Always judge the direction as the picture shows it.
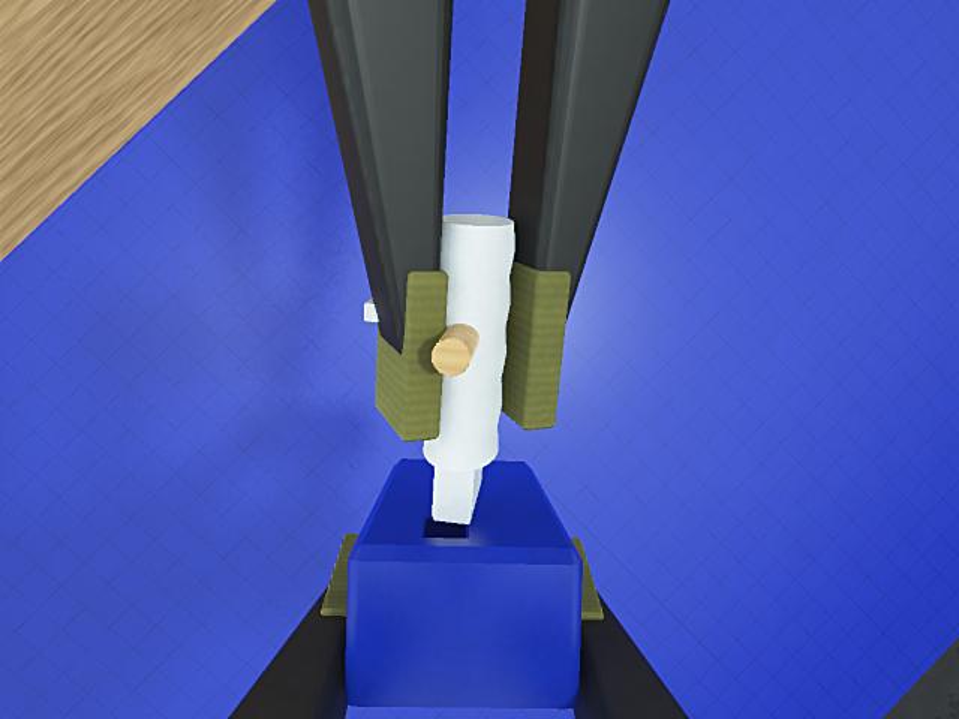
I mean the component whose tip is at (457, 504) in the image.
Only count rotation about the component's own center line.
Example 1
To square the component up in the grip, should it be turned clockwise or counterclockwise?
Counterclockwise
